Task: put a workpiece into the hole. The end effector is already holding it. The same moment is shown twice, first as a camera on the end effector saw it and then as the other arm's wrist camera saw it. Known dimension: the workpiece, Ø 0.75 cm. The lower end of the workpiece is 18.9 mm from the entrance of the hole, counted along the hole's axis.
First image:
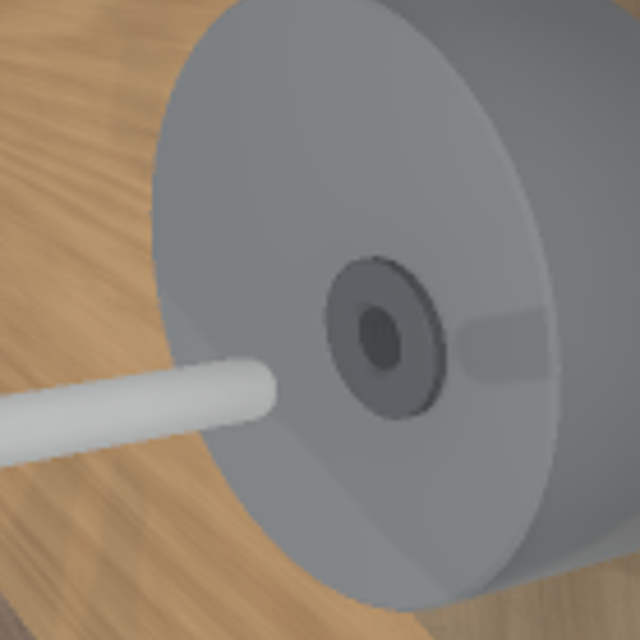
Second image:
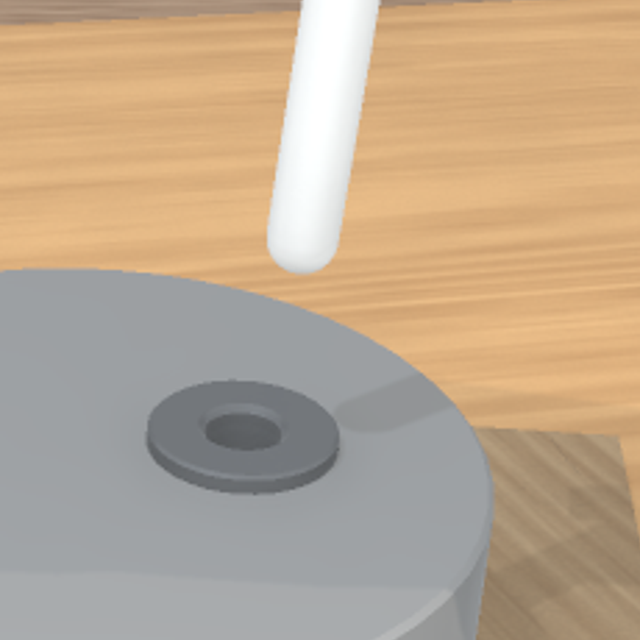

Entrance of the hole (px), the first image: (374, 339)
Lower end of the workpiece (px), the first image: (268, 384)
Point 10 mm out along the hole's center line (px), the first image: (309, 351)
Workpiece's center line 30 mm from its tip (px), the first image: (56, 421)
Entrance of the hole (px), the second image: (243, 426)
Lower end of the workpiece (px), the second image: (297, 271)
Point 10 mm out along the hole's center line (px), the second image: (249, 344)
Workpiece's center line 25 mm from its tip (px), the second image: (335, 33)
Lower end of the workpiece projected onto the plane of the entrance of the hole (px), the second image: (284, 428)
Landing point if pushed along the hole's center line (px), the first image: (396, 359)
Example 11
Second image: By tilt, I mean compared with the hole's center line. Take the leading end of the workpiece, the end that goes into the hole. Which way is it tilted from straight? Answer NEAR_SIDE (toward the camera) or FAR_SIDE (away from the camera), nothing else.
NEAR_SIDE
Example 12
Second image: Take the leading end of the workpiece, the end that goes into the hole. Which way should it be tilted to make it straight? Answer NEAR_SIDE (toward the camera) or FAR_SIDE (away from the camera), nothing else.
FAR_SIDE
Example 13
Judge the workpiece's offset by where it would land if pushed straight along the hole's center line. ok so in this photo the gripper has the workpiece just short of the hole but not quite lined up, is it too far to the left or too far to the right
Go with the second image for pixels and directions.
too far to the right
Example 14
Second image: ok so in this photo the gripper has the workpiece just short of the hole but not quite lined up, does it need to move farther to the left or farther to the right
farther to the left
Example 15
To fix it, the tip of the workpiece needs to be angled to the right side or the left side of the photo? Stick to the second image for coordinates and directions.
It needs to be angled to the right side.
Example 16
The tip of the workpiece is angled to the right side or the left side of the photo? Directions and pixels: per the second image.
It is angled to the left side.
